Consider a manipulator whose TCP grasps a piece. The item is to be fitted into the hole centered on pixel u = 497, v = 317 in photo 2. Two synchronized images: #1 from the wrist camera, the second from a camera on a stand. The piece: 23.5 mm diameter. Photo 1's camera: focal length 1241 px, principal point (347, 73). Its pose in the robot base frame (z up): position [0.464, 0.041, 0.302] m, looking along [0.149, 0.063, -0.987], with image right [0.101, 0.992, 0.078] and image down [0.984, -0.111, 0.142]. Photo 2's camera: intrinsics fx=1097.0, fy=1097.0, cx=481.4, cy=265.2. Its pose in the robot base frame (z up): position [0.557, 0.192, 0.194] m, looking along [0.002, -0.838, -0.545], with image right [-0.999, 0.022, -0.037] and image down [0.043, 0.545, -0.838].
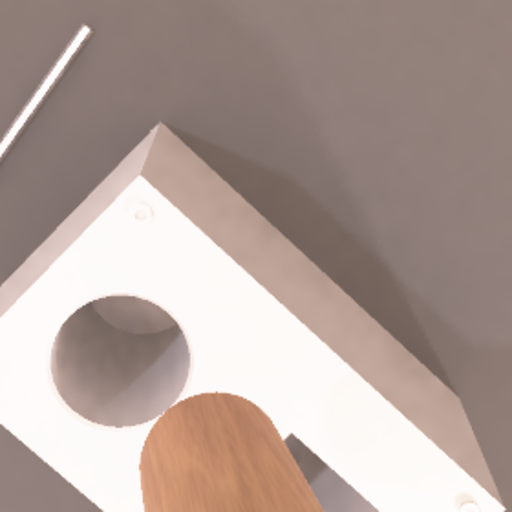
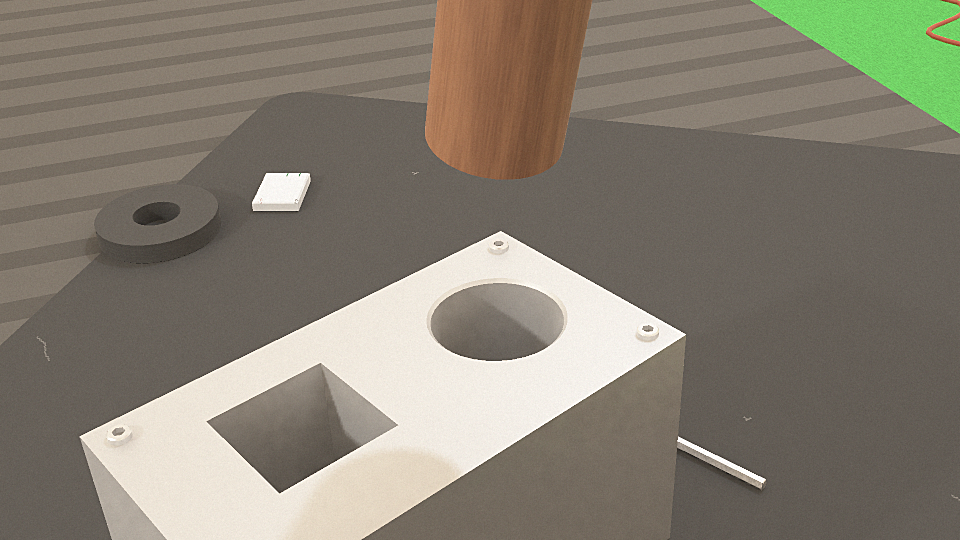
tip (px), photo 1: (212, 464)
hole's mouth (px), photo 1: (120, 363)
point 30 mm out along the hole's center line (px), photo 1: (102, 425)
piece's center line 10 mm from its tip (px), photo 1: (218, 483)
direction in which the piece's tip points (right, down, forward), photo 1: [-0.20, 0.02, 0.98]
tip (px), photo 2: (494, 137)
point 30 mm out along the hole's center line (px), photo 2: (492, 192)
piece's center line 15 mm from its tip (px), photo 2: (505, 60)
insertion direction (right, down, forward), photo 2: [0.04, 0.84, 0.54]
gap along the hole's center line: 52.0 mm
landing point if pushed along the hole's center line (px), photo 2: (502, 378)
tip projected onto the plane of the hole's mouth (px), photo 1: (219, 348)
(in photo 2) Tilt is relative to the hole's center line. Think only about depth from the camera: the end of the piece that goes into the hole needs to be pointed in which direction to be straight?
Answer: Toward the camera
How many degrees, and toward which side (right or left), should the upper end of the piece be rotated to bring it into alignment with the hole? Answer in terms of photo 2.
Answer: 9° to the left
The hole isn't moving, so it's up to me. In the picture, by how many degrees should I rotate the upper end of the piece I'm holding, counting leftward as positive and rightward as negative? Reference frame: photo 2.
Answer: 9°
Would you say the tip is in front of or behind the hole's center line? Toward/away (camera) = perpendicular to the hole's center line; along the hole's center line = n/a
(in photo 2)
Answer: in front
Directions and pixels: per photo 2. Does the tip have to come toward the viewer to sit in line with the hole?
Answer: no
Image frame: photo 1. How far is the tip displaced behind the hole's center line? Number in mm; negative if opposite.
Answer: -6.0
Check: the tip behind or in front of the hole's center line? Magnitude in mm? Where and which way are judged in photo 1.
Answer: 6.0 mm in front
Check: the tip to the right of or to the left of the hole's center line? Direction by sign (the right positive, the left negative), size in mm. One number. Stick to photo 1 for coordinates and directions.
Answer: 19.4
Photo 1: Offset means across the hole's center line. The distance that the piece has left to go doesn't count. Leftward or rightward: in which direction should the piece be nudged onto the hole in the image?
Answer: Leftward
